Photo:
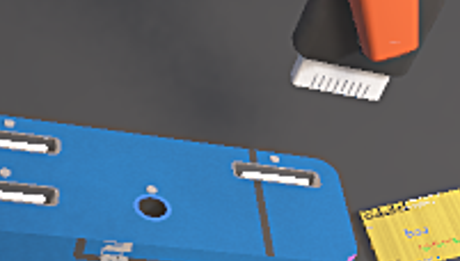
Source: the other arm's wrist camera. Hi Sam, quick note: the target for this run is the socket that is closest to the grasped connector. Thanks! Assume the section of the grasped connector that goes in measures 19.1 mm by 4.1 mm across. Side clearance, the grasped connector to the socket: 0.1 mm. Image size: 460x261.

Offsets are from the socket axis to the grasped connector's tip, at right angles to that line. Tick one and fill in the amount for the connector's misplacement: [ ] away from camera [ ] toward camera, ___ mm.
Toward camera, 1 mm
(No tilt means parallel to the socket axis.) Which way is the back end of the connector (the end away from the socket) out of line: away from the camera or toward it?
Toward it
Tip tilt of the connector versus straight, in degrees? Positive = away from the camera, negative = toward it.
+3.2°
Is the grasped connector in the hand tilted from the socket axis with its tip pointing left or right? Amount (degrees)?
Left, 3.1 deg
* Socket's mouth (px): (277, 174)
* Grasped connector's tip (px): (334, 87)
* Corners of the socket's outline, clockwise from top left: (234, 162), (316, 173), (319, 186), (236, 175)
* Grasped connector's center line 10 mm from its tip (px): (352, 50)
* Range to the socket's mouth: 22.9 cm
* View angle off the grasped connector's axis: 54.0 deg
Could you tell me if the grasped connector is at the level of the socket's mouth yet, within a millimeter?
No
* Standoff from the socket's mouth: 28 mm
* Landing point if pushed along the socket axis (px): (294, 185)
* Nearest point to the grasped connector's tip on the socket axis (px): (316, 75)
